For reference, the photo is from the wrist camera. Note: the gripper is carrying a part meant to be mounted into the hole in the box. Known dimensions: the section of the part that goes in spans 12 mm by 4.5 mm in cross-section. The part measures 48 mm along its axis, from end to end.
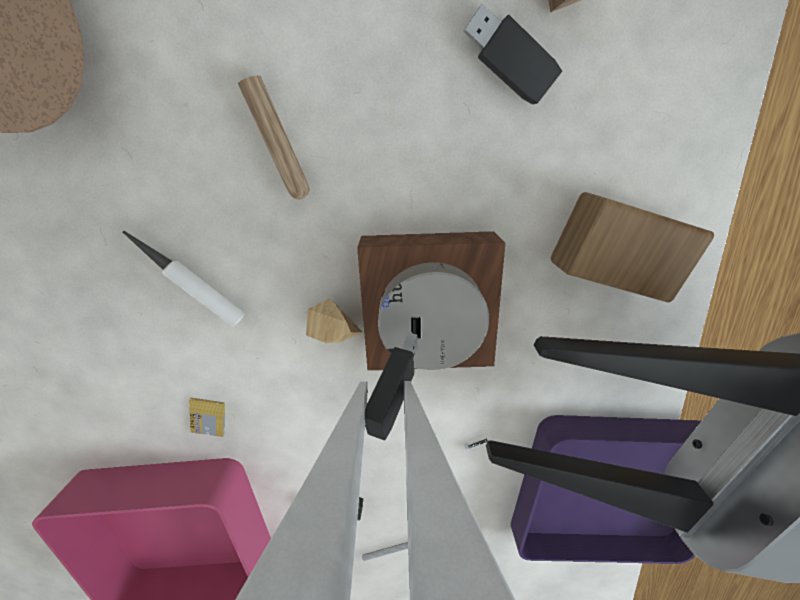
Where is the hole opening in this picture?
(416, 328)
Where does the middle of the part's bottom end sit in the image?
(413, 340)
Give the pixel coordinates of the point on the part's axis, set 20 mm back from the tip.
(398, 373)
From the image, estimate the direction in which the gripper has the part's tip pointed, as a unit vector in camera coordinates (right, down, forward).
[0.36, -0.69, 0.62]
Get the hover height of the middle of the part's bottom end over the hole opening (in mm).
13.0
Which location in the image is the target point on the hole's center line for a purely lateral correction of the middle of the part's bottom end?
(417, 340)
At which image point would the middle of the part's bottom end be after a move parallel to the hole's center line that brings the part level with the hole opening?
(412, 328)
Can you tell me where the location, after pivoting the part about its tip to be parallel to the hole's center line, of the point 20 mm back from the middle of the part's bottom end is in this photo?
(415, 364)
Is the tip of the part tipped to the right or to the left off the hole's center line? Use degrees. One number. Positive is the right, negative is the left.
+24
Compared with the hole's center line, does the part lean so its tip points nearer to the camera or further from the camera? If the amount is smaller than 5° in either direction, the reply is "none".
Nearer
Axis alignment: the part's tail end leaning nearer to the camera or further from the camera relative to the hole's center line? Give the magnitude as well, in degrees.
21° further
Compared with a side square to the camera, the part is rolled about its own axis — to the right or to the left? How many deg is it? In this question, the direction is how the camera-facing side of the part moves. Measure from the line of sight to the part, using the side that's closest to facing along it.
16° left
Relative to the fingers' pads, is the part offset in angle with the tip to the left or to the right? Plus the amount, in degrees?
22° right
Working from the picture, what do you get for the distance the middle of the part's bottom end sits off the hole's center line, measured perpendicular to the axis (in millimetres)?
2.0
